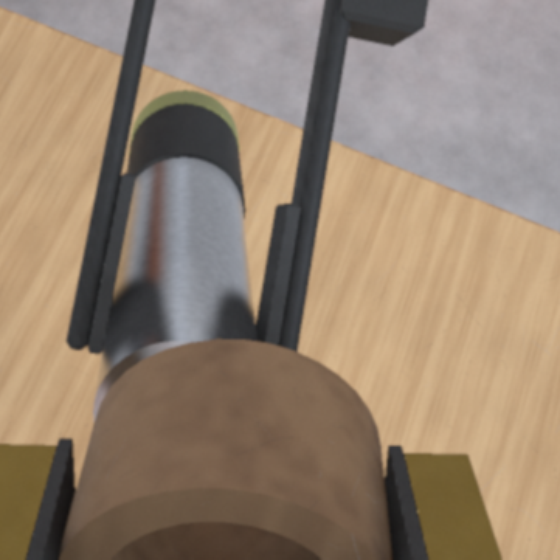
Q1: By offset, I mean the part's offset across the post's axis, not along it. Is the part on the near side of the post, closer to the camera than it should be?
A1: Yes
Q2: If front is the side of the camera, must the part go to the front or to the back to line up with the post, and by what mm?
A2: To the back, 1 mm.
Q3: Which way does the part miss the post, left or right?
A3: right
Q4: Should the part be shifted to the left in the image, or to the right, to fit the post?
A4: It should be shifted to the left.
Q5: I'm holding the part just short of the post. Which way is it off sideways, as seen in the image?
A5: Right.
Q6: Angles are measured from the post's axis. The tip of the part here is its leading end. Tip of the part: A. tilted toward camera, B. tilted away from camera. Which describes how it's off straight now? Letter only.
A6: A
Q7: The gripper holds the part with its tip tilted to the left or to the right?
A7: The tip is tilted to the right.
